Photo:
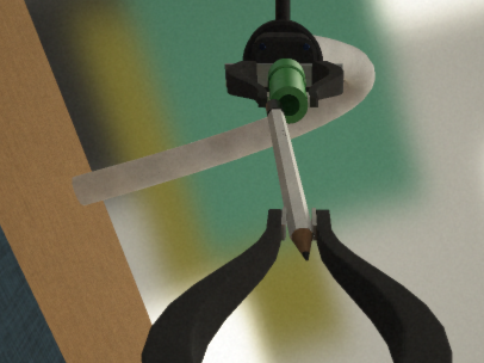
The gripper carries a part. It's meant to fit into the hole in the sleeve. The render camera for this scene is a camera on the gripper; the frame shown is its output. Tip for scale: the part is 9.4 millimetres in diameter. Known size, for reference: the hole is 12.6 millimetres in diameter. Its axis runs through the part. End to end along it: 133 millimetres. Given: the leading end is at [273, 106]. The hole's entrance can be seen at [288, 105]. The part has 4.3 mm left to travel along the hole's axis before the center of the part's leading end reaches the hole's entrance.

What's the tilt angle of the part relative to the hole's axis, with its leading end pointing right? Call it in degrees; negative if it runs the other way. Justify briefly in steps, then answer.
Leading end at [273, 106]
50 mm back along its center line: [282, 148]
If it were straight, that would be at [274, 138]
The difference has a component of 8.3 px right
At about 2.1 px/mm, that's 8.3 / 2.1 = 4.0 mm
Its rear end leans asin(4.0 / 50) = 5° that way, so its leading end points left
So: -5
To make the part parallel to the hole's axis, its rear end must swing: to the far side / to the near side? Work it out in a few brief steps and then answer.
If it were straight, the part would be seen about 18° from end-on
It's seen about 24° from end-on
Its rear end leans 24 - 18 = 6° to the far side, so its leading end points to the near side
So: near side
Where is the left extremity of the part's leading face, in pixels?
[267, 106]
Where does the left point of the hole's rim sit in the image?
[277, 105]
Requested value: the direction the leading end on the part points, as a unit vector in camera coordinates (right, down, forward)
[-0.15, -0.59, 0.79]
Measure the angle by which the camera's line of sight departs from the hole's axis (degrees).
18 deg
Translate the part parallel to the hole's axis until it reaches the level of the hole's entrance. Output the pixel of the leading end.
[273, 103]
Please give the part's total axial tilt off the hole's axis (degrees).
7 deg
